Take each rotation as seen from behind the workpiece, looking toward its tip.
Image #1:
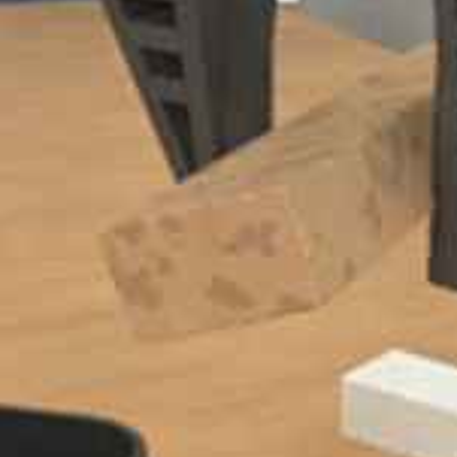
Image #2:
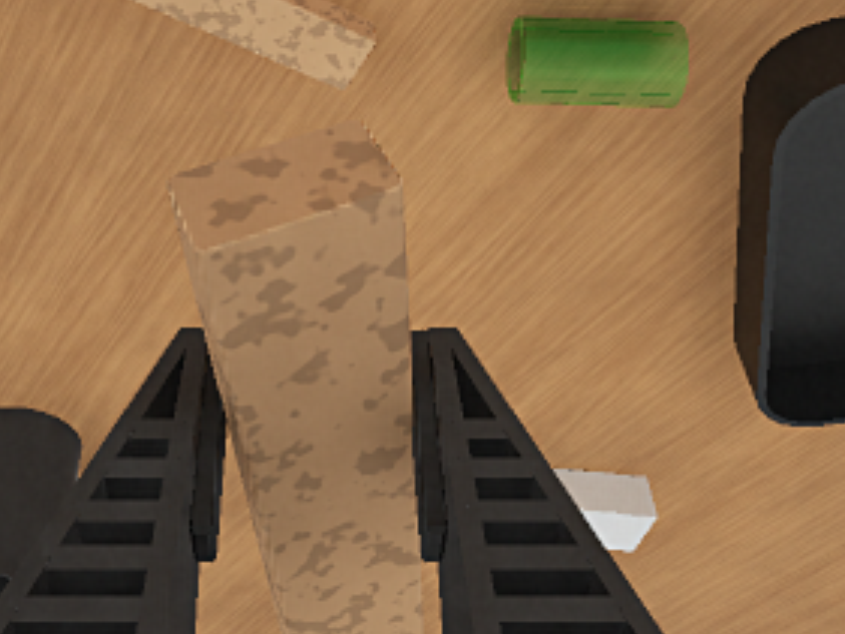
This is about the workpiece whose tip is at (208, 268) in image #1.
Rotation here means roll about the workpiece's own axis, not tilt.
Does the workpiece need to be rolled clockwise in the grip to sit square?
No
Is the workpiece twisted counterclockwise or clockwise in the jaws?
Clockwise
